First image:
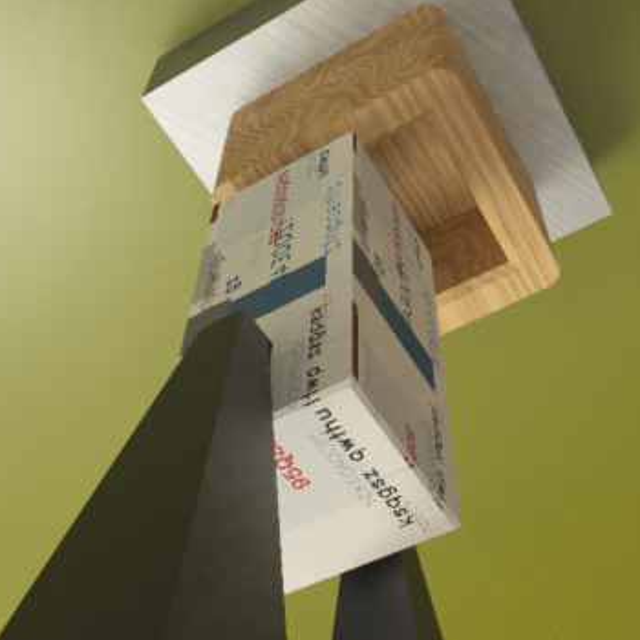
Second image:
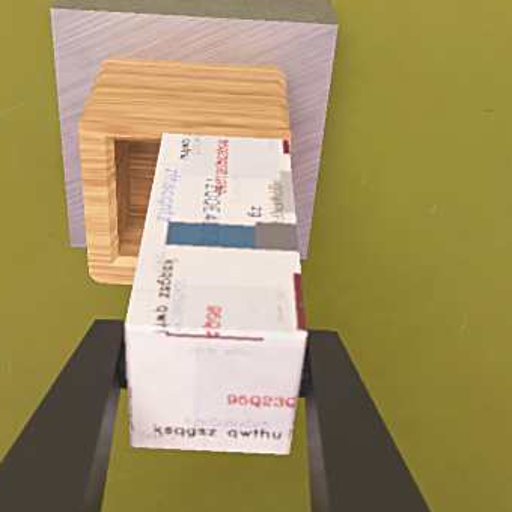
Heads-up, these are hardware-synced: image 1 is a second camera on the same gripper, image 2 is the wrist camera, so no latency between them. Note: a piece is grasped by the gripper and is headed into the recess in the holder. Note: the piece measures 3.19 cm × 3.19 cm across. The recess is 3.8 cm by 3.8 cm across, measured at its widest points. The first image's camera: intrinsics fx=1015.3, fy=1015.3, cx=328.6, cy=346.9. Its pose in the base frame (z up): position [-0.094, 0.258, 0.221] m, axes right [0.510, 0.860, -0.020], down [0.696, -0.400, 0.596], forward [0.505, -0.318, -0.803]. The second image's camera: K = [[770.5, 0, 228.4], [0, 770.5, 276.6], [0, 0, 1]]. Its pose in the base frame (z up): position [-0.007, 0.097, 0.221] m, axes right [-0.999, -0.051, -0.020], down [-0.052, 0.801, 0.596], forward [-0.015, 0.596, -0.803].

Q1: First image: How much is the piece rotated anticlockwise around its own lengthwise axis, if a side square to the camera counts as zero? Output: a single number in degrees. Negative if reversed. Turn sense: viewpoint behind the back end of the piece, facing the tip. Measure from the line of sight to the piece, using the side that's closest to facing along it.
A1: 33
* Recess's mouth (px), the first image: x=388, y=237
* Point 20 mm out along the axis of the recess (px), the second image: x=178, y=249

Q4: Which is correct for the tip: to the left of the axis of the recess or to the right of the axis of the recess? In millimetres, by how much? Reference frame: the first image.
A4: Left, 13.3 mm
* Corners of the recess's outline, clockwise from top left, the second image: x=112, y=143, x=256, y=150, x=247, y=267, x=117, y=260

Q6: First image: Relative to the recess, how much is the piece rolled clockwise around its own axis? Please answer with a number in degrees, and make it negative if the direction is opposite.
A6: 0
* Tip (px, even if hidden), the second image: x=223, y=189
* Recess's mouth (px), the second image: x=183, y=208
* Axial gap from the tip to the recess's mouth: 4.4 mm
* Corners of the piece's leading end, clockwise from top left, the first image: x=219, y=204, x=351, y=133, x=425, y=252, x=299, y=313
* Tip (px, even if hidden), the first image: x=323, y=228
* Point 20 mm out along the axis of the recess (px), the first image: x=391, y=290
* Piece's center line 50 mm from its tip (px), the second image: x=217, y=307

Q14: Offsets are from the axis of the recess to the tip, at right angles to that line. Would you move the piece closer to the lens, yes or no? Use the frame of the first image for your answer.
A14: No

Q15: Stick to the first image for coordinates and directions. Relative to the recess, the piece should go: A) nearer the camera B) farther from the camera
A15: B
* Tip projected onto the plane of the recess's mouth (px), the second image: x=223, y=181
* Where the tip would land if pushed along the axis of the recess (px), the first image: x=324, y=218
